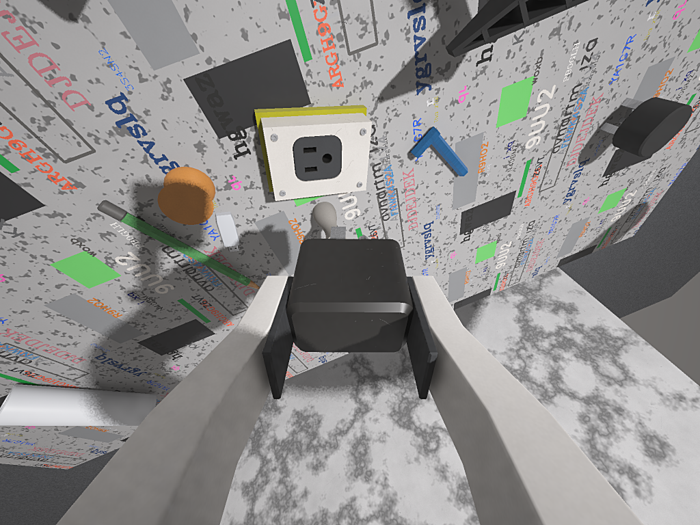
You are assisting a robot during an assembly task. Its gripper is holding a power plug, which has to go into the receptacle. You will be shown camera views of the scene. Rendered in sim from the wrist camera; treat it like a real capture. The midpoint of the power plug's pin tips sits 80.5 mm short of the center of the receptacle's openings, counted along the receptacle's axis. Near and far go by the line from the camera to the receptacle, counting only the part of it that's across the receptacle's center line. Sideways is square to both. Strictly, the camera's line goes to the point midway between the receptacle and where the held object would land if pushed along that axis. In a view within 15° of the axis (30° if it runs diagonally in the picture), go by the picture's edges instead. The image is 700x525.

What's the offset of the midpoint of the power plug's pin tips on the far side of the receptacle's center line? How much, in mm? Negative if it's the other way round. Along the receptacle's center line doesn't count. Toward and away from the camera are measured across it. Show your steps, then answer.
Tip at (350, 239), receptacle at (318, 159)
Gap along the axis ≈ 80.5 mm
Pushed straight in, it lands at (314, 163)
Its miss has a component of 1.9 px further from the camera
Scale that way ≈ 1.48 px/mm
Offset = 1.9 / 1.48 = 1.3 mm
Answer: +1.3
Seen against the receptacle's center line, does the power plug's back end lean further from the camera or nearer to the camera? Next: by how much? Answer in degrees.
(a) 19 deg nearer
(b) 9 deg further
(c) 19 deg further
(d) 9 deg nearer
d
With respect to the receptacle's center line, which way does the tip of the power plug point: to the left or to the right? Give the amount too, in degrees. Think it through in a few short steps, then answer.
Tip at (350, 239)
30 mm back along its center line: (350, 288)
If it were straight, that would be at (373, 287)
The difference has a component of 20.8 px to the left
At about 2.67 px/mm, that's 20.8 / 2.67 = 7.8 mm
Its back end leans asin(7.8 / 30) = 15° that way, so its tip points to the right
Answer: right, 15 deg
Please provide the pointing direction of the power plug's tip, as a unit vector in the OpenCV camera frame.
[0.00, -0.67, 0.74]
